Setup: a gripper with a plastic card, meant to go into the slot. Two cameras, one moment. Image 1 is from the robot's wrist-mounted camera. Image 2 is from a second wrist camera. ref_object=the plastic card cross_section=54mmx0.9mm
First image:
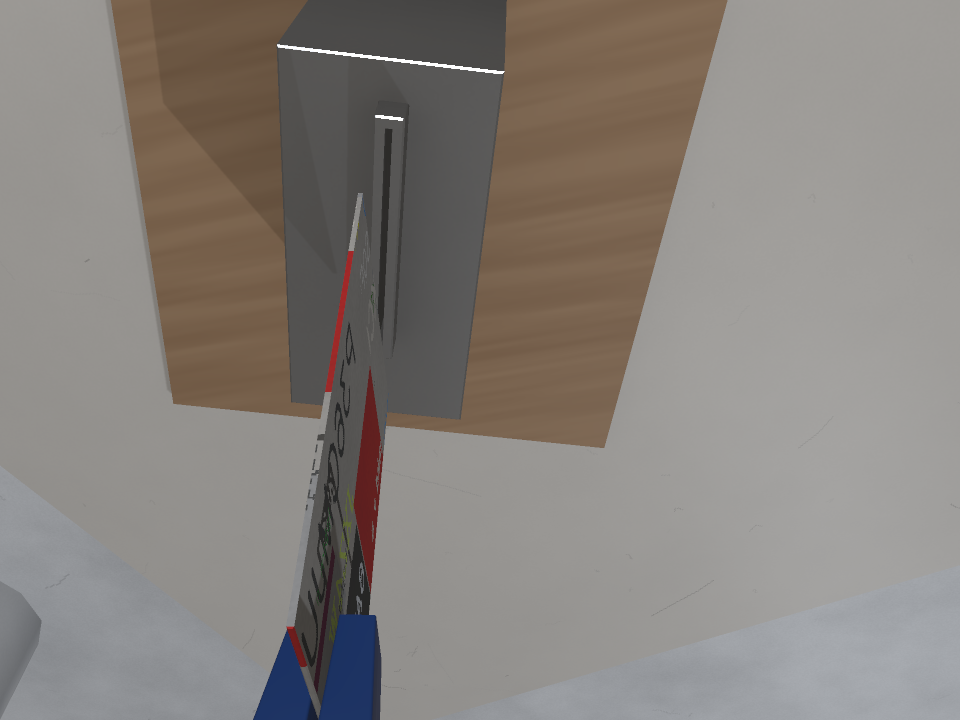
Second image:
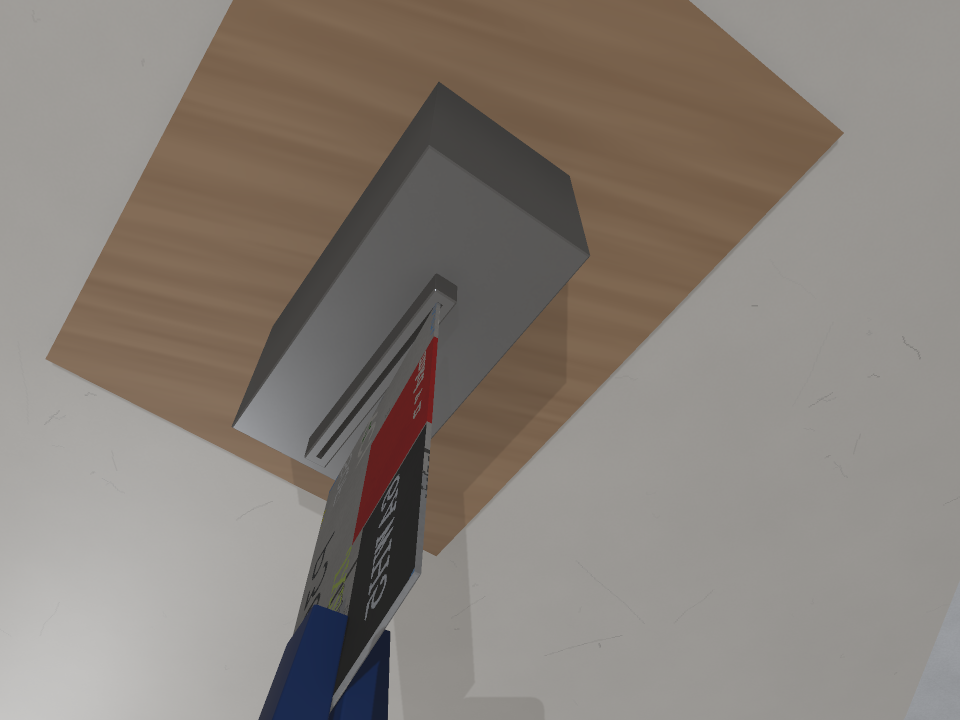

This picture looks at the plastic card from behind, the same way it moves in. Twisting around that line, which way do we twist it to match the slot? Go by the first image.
Clockwise.
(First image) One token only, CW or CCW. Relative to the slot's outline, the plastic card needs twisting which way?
CW
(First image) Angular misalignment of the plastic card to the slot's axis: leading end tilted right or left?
Left
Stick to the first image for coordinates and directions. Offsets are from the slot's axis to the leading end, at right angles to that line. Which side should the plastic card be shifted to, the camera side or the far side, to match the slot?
The camera side, 5.3 mm.
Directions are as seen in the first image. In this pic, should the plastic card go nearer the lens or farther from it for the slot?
Nearer
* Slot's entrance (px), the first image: [383, 250]
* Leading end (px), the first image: [375, 305]
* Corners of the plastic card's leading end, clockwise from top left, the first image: [358, 199], [363, 198], [388, 391], [384, 391]
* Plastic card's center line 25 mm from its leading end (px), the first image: [364, 393]
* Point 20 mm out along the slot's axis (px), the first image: [370, 302]
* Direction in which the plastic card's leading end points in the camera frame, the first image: [-0.01, -0.70, 0.72]
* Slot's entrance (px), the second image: [375, 385]
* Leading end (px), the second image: [382, 401]
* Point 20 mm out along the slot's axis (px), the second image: [366, 436]
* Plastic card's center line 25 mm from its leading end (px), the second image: [370, 463]
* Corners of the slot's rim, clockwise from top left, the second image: [435, 304], [440, 308], [322, 456], [317, 454]
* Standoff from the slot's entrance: 13.0 mm
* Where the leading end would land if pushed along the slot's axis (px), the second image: [387, 369]
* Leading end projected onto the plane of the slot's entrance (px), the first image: [383, 271]
